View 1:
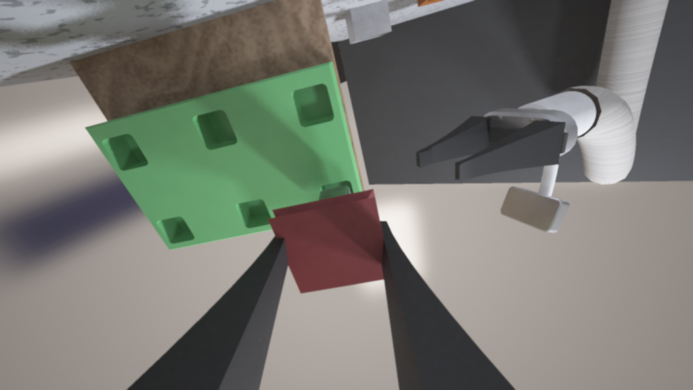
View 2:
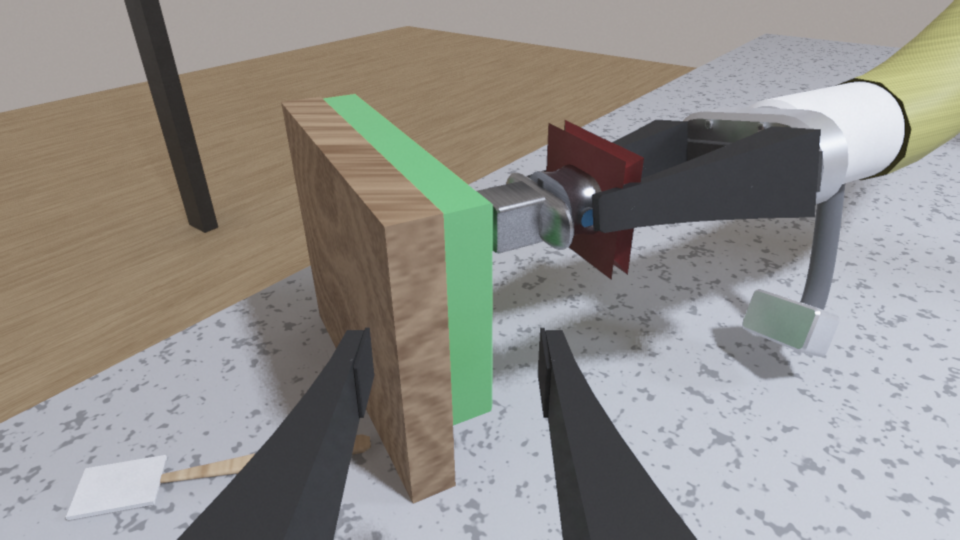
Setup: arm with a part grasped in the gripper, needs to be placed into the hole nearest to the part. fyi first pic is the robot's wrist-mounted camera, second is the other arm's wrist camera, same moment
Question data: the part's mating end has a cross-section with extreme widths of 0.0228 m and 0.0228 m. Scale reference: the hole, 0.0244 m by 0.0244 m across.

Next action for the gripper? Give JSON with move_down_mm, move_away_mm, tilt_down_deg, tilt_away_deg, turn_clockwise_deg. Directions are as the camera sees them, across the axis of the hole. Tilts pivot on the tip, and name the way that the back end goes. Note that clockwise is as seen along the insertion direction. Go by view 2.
{"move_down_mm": 0.4, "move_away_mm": -0.5, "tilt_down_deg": 0, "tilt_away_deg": 0, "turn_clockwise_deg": 0}
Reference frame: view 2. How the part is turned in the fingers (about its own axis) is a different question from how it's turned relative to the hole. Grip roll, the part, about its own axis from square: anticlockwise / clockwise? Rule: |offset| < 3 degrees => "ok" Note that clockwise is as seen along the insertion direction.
Anticlockwise
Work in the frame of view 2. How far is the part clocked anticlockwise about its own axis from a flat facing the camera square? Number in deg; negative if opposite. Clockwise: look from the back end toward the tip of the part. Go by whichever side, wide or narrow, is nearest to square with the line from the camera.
30
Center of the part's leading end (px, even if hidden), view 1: (337, 200)
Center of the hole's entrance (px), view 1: (338, 196)
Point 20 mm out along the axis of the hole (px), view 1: (337, 209)
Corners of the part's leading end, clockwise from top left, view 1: (320, 191), (348, 185), (354, 209), (327, 214)
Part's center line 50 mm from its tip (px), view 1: (334, 240)
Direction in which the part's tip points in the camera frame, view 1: [0.01, -0.46, 0.89]
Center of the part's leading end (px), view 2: (485, 222)
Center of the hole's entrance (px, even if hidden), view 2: (474, 226)
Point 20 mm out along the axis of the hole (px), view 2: (514, 216)
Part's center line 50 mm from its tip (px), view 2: (579, 199)
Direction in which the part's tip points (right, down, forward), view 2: [-0.89, 0.25, -0.39]
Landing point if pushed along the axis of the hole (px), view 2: (473, 225)
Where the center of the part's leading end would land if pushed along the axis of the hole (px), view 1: (337, 196)
